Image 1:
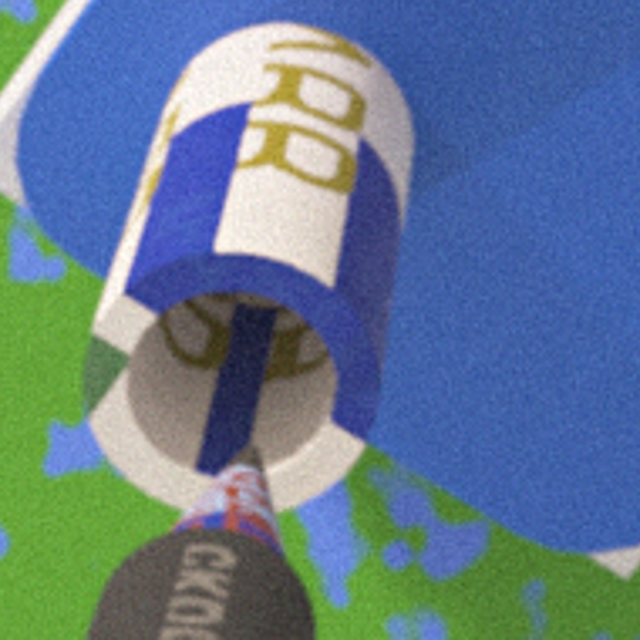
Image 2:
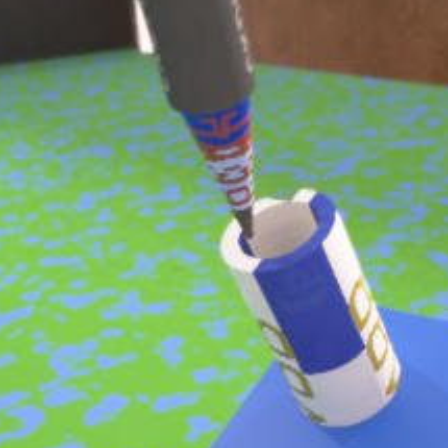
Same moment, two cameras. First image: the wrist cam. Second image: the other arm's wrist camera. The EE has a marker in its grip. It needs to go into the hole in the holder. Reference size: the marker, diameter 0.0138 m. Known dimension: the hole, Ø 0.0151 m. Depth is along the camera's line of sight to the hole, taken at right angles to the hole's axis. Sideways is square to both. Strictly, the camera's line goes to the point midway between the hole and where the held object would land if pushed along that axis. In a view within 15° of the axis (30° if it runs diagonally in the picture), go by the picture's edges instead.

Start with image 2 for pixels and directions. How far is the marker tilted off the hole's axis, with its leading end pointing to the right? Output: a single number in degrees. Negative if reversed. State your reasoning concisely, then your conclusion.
Leading end at [249, 236]
30 mm back along its center line: [211, 89]
If it were straight, that would be at [181, 94]
The difference has a component of 29.6 px to the right
At about 6.54 px/mm, that's 29.6 / 6.54 = 4.5 mm
Its tail end leans asin(4.5 / 30) = 9° that way, so its leading end points to the left
Answer: -9

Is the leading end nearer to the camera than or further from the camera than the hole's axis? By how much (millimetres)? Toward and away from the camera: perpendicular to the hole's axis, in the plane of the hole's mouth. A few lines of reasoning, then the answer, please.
Image 2: leading end at [249, 236], hole at [278, 228]
Image 1: leading end at [251, 454], hole at [231, 386]
Let g be the gap along the axis, d the offset away from image 2's camera, and s the offset to the right in image 2
s ≈ -5.0 mm
In image 2 it looks 0.9 mm out along the axis: 0.81 g + 0.58 d + 0.01 s = 0.9
In image 1 it looks 2.5 mm across the axis (right is positive): -0.88 d - 0.48 s = 2.5
Solving: g = 1.3 mm, d = -0.1 mm
Answer: Nearer, 0.1 mm
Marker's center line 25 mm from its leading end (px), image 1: [213, 601]
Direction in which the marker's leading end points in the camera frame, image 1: [-0.04, -0.10, 0.99]
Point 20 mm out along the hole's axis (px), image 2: [237, 138]
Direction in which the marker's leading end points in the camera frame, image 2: [0.11, 0.80, 0.59]
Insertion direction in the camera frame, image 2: [0.27, 0.77, 0.58]
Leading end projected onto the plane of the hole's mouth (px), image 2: [252, 241]
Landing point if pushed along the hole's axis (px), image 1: [253, 446]

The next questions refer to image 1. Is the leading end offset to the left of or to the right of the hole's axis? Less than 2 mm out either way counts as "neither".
Right

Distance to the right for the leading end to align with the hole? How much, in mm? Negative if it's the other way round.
-2.4

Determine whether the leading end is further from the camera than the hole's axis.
Yes

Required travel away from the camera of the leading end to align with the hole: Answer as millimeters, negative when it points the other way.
-4.4
